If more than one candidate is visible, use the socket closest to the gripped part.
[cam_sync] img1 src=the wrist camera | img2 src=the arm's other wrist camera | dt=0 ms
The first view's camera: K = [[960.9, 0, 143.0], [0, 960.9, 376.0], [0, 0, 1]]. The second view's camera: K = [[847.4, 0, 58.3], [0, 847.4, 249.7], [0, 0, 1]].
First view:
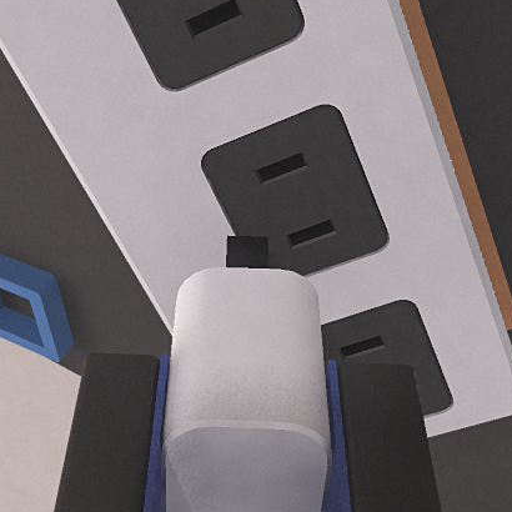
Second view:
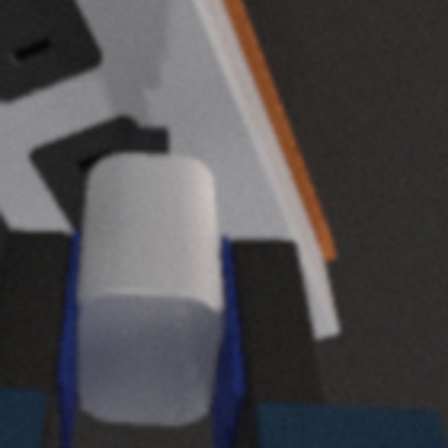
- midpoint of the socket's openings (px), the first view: (296, 202)
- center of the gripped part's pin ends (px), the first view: (245, 272)
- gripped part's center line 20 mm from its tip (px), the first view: (244, 352)
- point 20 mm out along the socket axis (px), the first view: (301, 276)
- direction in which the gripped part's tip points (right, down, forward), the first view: [0.09, -0.65, 0.75]
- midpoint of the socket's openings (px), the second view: (107, 187)
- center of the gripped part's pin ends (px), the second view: (148, 158)
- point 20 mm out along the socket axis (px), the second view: (102, 254)
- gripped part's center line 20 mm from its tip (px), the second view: (148, 228)
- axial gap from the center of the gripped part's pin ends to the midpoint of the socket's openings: 4.7 mm
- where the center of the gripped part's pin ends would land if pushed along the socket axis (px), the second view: (148, 144)
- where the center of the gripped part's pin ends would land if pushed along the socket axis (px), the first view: (245, 256)
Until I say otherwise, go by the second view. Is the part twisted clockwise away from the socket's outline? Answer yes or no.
Yes
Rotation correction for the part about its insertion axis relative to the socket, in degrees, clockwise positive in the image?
-25.4
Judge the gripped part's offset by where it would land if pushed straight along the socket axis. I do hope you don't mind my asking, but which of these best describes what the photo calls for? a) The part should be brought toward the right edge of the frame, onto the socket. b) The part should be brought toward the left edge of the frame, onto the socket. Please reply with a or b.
b
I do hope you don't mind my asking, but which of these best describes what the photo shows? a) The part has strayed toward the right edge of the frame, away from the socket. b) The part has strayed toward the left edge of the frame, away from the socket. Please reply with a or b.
a
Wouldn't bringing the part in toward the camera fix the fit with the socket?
No
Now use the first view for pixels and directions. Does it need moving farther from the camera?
No.
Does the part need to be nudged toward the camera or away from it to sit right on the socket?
Toward it
